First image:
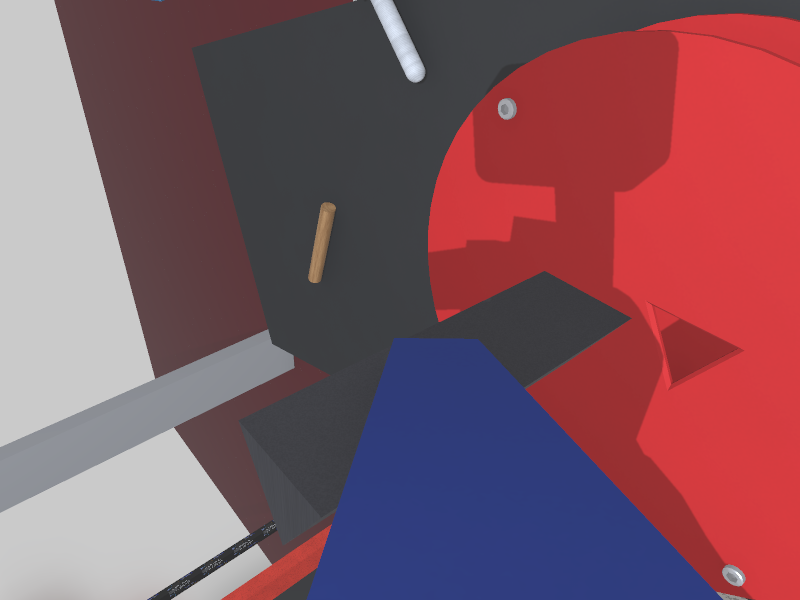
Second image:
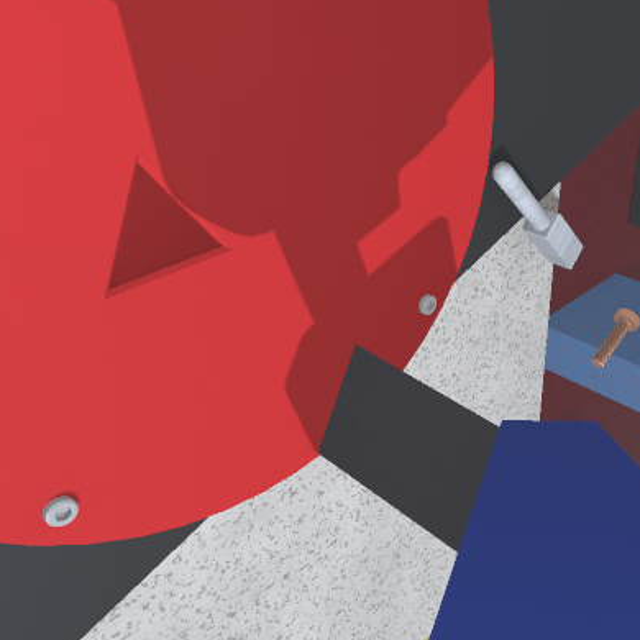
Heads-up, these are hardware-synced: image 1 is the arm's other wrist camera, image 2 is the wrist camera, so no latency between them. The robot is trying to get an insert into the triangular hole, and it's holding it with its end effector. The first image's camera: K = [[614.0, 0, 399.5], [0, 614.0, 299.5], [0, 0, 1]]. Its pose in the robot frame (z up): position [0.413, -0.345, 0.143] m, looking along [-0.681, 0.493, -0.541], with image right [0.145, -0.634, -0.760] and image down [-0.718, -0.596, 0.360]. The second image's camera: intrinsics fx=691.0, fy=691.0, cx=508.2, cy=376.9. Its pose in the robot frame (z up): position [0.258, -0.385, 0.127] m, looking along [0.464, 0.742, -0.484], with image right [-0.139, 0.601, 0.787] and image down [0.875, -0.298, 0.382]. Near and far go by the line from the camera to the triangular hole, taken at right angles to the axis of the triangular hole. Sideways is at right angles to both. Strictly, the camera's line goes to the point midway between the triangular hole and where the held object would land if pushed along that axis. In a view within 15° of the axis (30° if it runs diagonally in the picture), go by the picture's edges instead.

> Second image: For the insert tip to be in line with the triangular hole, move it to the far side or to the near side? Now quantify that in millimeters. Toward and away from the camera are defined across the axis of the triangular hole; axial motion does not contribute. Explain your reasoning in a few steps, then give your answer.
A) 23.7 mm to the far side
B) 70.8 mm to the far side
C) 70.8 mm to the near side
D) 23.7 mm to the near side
The second image: tip at (360, 398), triangular hole at (162, 235)
The first image: tip at (579, 317), triangular hole at (683, 347)
Let g be the gap along the axis, d the offset away from the second image's camera, and s the offset downward in the second image
s ≈ 8.8 mm
In the second image it looks 41.7 mm out along the axis: 0.54 g + 0.84 d - 0.05 s = 41.7
In the first image it looks 11.2 mm out along the axis: 0.62 g - 0.34 d - 0.71 s = 11.2
Solving: g = 41.1 mm, d = 23.7 mm
Final answer: D
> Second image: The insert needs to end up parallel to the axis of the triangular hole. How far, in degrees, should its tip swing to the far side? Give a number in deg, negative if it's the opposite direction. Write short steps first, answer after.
If it were straight, the insert would be seen about 51° from end-on
It's seen about 53° from end-on
Its tail end leans 53 - 51 = 2° to the far side, so its tip points to the near side
Final answer: 2
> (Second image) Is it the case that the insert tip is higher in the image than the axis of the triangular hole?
No
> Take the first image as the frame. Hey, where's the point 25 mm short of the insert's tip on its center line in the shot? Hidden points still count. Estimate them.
(501, 363)
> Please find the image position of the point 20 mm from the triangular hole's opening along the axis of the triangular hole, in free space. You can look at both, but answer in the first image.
(642, 380)
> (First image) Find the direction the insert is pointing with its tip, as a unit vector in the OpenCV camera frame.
[0.76, -0.33, 0.57]
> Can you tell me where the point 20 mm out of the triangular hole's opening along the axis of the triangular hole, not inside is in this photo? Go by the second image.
(225, 268)
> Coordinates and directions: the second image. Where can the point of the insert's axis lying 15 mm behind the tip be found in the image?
(417, 435)
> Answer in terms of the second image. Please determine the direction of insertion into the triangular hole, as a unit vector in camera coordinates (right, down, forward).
[-0.79, -0.38, 0.48]
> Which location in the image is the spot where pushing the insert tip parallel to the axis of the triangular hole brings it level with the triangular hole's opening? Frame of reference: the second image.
(231, 323)
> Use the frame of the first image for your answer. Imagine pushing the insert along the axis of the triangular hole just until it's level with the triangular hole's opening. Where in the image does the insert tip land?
(677, 256)
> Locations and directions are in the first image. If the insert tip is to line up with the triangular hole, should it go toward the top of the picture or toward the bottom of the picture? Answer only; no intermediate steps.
Down
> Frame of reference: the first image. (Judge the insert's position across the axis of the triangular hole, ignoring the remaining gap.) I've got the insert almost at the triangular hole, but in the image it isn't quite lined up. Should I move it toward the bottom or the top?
bottom
